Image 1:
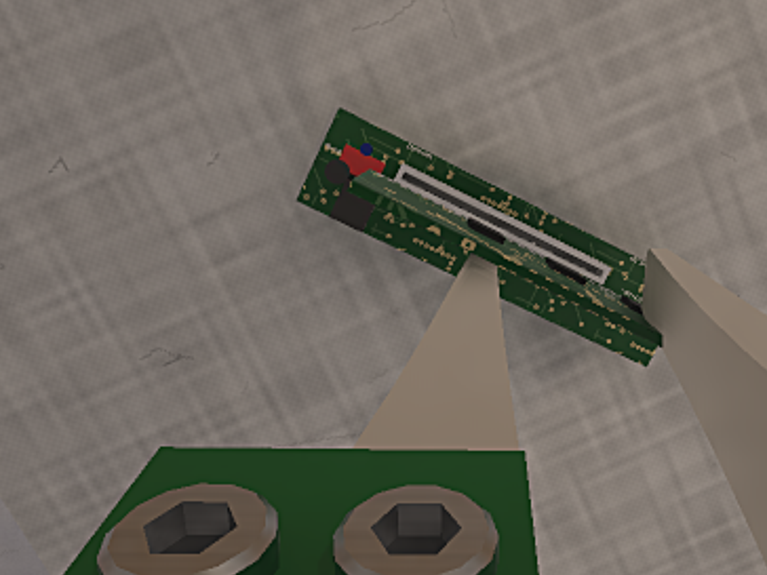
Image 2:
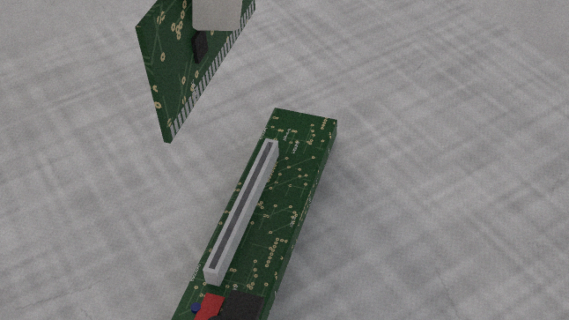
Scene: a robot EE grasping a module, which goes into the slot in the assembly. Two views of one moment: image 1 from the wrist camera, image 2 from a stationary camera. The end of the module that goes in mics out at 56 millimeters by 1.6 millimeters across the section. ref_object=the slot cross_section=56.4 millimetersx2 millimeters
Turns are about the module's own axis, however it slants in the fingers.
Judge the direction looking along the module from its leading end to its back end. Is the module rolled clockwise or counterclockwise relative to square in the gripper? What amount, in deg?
25.9 deg counterclockwise

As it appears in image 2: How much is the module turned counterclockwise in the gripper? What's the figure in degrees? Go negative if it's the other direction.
-25.9
